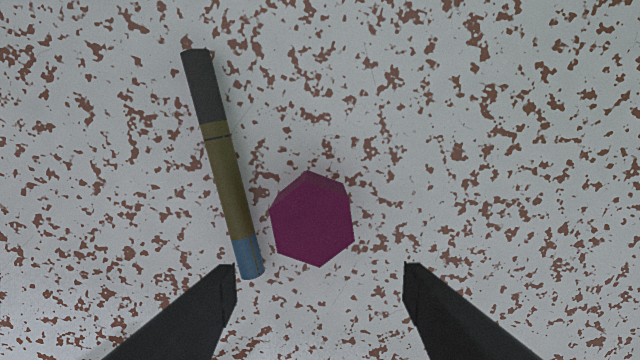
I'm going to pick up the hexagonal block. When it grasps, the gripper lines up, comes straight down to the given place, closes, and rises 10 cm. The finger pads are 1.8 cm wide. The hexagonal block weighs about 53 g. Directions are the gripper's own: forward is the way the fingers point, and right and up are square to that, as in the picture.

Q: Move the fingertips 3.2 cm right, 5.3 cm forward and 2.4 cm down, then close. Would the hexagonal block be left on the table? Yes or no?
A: Yes
